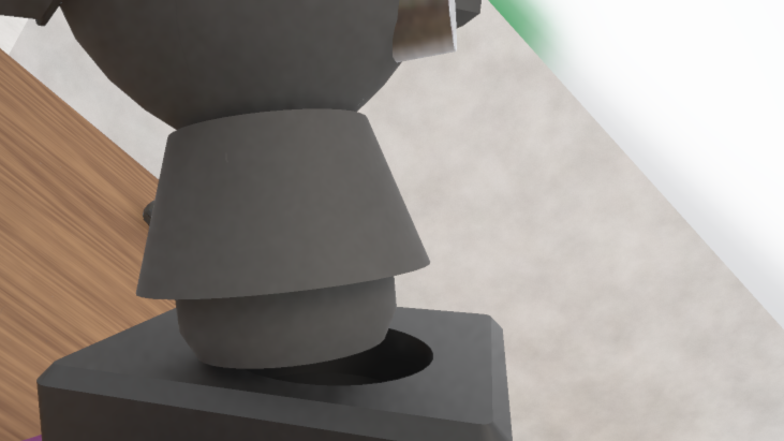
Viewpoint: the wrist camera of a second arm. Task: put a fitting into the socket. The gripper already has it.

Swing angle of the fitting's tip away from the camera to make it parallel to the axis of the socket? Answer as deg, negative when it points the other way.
5

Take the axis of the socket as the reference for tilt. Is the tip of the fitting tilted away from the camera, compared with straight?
No

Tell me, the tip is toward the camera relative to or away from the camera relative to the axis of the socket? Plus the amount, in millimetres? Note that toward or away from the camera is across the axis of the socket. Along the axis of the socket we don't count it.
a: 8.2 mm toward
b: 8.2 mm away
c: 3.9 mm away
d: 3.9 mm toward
d

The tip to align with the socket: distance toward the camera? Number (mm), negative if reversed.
-3.9

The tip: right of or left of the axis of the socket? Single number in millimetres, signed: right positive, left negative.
-4.6

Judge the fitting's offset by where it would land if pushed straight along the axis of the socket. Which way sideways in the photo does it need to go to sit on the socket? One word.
right

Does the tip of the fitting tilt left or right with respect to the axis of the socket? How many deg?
Right, 7°

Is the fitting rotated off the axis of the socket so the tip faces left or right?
Right

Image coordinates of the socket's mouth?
[328, 347]

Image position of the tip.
[291, 342]

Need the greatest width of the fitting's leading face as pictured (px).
188 px

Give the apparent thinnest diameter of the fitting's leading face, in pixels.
41 px

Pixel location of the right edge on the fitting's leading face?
[384, 333]

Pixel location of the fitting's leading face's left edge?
[198, 351]

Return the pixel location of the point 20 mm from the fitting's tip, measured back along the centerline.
[272, 172]

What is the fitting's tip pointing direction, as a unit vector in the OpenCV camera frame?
[0.10, 0.99, 0.12]

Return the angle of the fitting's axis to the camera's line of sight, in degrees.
78°

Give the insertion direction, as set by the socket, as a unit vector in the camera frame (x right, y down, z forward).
[-0.01, 0.98, 0.21]

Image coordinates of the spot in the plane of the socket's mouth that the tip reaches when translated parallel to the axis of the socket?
[290, 356]
